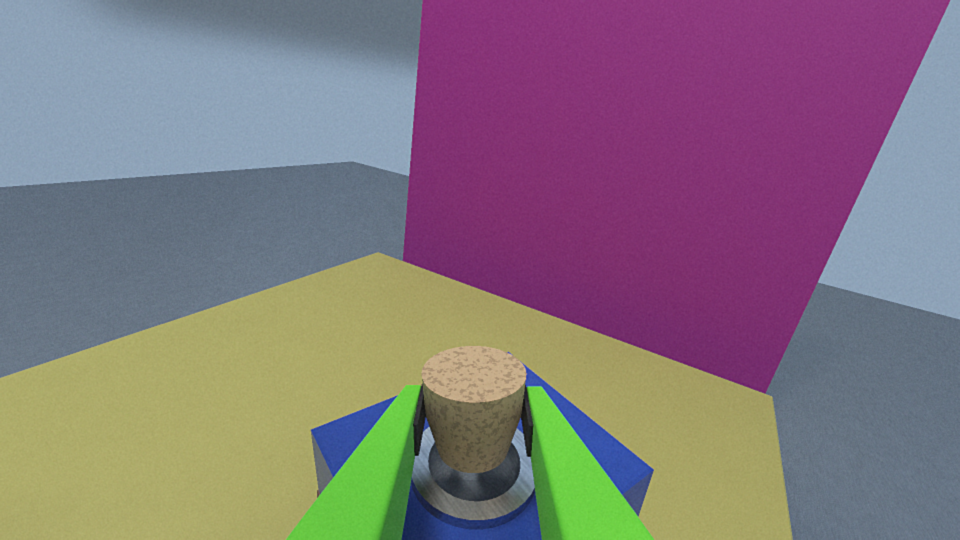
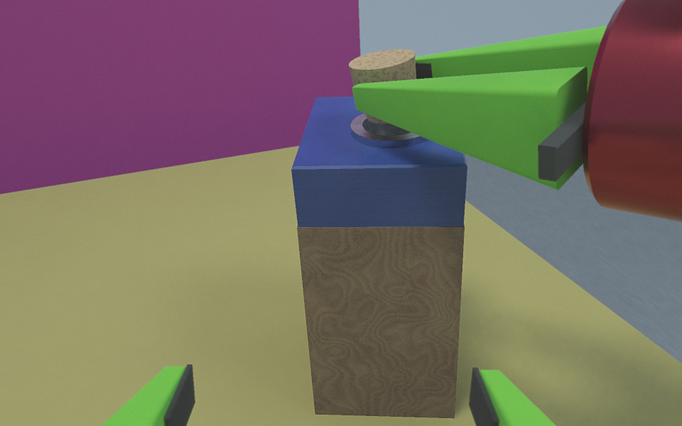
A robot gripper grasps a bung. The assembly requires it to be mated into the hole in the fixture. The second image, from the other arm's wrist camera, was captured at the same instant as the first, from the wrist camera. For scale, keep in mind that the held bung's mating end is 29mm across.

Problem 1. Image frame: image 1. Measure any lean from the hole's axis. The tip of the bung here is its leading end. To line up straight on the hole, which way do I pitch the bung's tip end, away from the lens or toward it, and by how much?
Away from the lens, 7°
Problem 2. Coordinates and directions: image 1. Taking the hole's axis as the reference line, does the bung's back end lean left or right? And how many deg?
left, 3°
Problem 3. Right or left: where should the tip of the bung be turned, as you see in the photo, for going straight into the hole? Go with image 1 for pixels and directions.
left
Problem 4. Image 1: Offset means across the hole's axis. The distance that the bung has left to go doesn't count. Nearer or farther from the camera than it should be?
farther
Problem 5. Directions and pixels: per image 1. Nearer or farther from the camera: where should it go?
nearer
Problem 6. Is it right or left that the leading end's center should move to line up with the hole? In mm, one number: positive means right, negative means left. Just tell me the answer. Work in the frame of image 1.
0.8
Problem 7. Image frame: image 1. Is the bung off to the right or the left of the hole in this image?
The left
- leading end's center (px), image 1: [473, 446]
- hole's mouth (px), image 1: [474, 459]
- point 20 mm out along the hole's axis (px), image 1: [478, 411]
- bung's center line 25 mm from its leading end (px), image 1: [473, 377]
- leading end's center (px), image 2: [389, 114]
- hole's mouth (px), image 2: [392, 123]
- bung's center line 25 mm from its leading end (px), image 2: [382, 63]
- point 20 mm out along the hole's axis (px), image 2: [391, 83]
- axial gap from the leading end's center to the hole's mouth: 4.6 mm
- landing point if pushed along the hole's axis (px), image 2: [389, 123]
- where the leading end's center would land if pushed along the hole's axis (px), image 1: [472, 457]
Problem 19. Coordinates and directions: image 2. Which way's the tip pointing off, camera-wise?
Toward the camera.
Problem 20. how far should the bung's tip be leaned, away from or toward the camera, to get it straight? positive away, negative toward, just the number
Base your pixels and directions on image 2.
+2°
